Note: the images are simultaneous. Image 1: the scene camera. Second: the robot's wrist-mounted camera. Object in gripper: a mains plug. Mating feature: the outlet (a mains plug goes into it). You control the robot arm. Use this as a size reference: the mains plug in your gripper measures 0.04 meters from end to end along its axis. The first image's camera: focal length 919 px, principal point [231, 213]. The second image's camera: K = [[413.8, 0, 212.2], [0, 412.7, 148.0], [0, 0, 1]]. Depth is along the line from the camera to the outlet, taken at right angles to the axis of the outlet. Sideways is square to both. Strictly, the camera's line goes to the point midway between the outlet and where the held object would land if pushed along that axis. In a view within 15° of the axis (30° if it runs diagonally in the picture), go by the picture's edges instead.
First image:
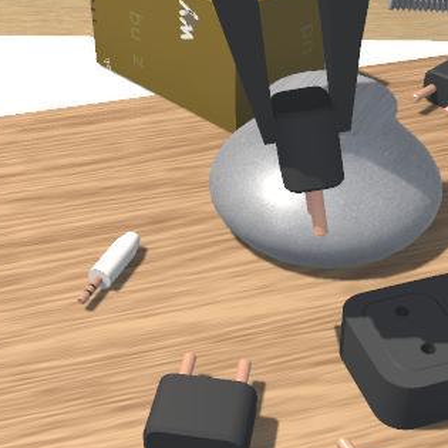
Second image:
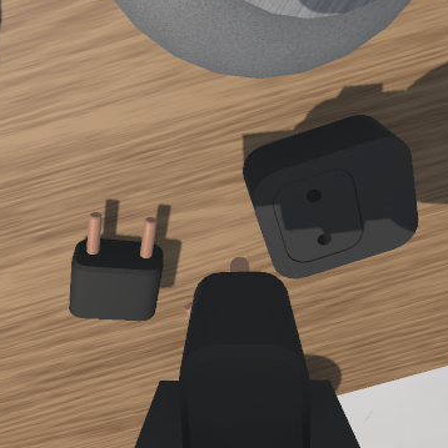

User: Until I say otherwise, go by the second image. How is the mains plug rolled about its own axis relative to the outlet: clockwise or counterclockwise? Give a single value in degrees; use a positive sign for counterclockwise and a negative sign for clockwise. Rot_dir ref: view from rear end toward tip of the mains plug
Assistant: -16
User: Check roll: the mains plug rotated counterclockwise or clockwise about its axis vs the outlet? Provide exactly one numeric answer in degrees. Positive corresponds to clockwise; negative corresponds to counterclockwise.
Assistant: +16
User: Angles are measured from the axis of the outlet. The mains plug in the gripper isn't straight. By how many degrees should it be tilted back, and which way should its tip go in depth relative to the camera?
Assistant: 18°, tip toward the camera
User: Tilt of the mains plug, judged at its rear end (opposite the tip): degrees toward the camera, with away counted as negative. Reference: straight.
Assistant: 18°
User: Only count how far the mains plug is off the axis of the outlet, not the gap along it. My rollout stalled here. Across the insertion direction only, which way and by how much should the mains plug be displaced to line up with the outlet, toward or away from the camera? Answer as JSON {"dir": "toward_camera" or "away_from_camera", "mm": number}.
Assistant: {"dir": "away_from_camera", "mm": 18.8}
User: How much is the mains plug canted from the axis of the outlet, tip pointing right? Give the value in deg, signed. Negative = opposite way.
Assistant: +2
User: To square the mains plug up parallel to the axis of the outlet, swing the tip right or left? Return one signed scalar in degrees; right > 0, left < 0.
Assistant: -2
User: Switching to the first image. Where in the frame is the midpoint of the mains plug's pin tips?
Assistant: [317, 223]
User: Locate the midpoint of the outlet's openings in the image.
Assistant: [414, 329]
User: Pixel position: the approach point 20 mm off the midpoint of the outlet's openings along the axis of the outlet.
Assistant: [421, 284]
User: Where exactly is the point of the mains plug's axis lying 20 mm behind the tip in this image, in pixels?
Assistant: [309, 163]
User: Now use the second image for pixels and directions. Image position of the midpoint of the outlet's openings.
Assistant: [319, 218]
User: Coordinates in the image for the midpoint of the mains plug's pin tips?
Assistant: [240, 302]
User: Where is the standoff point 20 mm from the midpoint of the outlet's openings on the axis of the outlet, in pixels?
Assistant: [342, 257]
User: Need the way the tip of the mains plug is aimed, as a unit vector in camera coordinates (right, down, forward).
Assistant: [0.05, -0.16, 0.99]
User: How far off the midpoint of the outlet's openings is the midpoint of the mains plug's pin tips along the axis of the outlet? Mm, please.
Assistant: 40.3 mm
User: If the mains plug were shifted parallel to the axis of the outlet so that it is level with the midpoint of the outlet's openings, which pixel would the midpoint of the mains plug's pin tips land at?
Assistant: [220, 207]
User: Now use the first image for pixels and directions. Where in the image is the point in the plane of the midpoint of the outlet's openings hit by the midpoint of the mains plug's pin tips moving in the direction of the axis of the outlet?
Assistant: [312, 317]
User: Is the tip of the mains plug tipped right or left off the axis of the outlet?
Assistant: right
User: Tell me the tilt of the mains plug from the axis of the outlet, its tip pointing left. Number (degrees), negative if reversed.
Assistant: -12
